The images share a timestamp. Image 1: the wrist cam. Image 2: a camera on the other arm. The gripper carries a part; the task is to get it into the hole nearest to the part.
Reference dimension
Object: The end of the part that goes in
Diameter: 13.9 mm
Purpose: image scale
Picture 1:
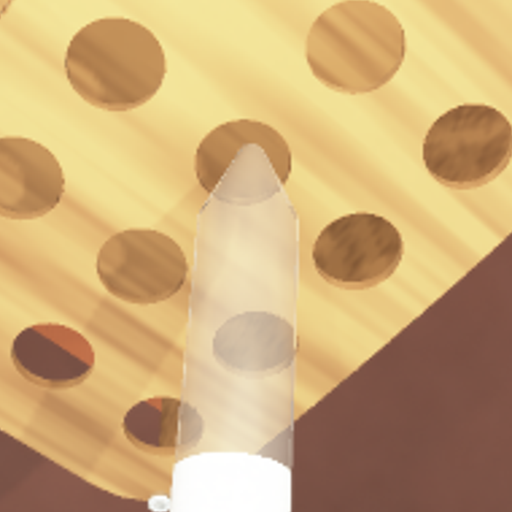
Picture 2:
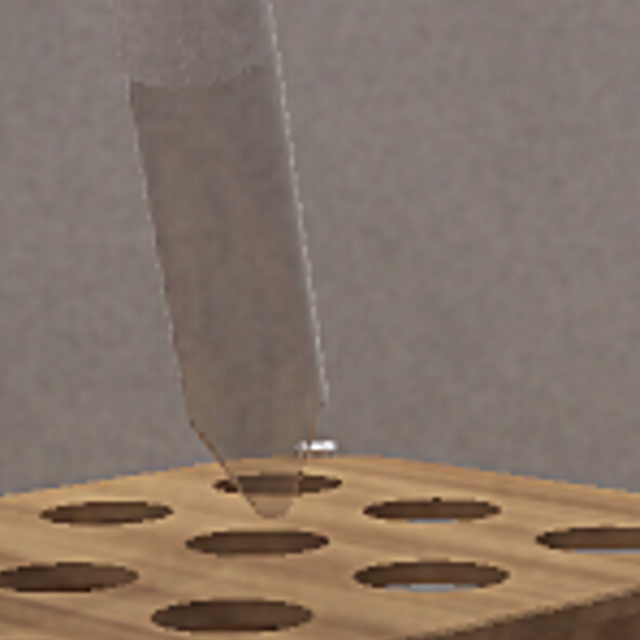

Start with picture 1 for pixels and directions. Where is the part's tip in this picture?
(252, 151)
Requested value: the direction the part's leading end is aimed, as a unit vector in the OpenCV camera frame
[0.08, -0.78, 0.63]
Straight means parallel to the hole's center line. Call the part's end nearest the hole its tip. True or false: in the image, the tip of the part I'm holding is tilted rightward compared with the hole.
True
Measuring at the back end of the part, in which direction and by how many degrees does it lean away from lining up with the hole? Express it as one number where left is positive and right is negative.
+6°
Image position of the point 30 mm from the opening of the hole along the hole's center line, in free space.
(250, 277)
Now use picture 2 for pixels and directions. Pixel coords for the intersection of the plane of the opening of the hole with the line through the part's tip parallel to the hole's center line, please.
(273, 535)
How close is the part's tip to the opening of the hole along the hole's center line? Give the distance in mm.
2.8 mm
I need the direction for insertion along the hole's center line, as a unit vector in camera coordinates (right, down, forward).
[0.04, 0.97, 0.25]
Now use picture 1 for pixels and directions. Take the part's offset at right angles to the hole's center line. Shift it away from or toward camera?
Away
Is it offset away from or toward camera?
Toward
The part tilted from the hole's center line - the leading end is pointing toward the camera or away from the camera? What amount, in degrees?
Toward, 23°
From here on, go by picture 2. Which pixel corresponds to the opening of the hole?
(257, 542)
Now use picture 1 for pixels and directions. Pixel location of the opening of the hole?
(243, 163)
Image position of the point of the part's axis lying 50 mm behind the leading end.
(231, 481)
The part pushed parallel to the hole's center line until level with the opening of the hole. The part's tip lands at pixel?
(251, 142)
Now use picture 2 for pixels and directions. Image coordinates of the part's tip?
(273, 508)
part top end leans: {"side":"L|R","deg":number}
{"side":"L","deg":7}
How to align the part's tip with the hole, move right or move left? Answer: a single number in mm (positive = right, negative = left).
-1.6
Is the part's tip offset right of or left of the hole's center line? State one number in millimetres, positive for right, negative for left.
1.6
